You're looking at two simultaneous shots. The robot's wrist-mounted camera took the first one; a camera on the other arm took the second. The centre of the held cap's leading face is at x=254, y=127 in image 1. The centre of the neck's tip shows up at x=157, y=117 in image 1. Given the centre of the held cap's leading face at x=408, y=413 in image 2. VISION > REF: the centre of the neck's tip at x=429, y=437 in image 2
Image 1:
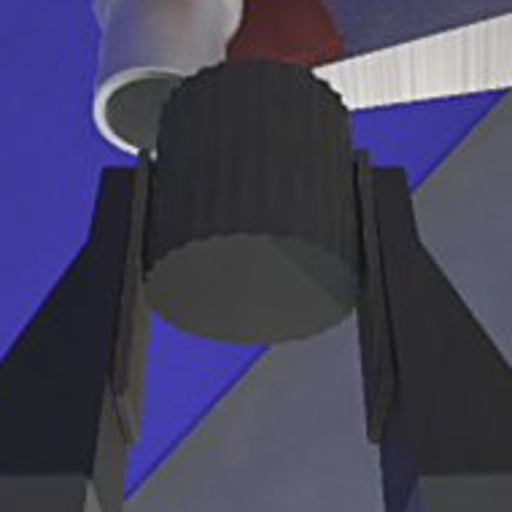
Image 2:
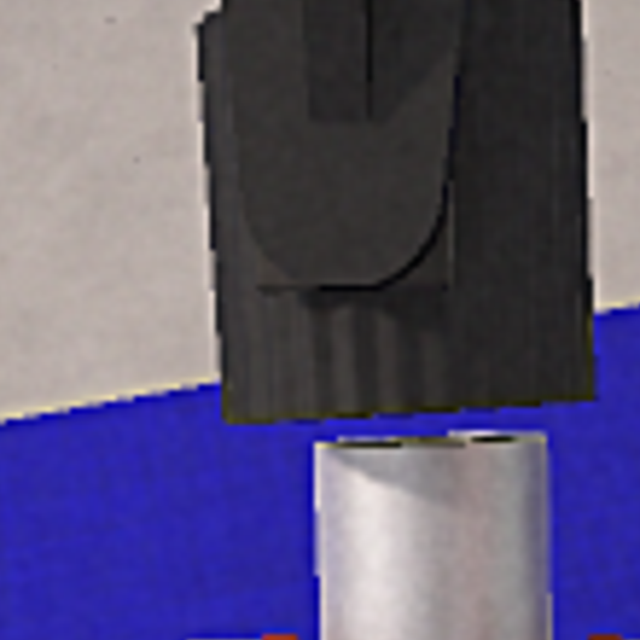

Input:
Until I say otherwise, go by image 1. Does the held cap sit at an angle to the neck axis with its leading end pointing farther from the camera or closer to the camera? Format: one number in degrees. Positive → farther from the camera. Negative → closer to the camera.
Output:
-1

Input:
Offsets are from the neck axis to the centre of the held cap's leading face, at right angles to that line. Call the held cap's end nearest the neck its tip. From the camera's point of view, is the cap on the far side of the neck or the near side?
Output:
The near side

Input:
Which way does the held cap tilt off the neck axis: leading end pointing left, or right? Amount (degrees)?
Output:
right, 1°

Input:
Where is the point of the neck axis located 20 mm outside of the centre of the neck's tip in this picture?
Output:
x=145, y=260

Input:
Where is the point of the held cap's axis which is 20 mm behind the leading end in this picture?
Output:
x=252, y=276

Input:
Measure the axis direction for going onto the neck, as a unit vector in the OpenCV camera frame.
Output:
[0.00, -0.82, 0.58]

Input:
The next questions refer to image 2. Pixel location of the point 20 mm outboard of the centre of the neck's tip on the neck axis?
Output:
x=419, y=115

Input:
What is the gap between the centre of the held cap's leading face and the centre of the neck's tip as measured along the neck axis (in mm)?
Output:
1.7 mm

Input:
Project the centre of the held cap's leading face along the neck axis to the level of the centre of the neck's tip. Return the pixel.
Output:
x=409, y=442

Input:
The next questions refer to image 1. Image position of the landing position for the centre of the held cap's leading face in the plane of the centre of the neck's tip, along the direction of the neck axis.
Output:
x=254, y=116

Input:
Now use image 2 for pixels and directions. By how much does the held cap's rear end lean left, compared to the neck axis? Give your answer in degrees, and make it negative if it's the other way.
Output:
1
